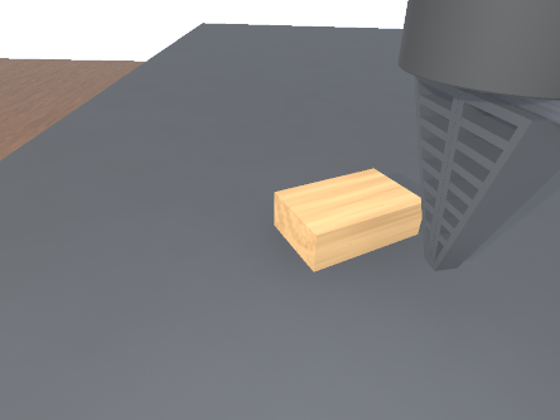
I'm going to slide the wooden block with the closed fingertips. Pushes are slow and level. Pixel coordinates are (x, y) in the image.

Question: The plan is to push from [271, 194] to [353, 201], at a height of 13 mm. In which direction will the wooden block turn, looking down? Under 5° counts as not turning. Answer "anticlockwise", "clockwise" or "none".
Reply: clockwise
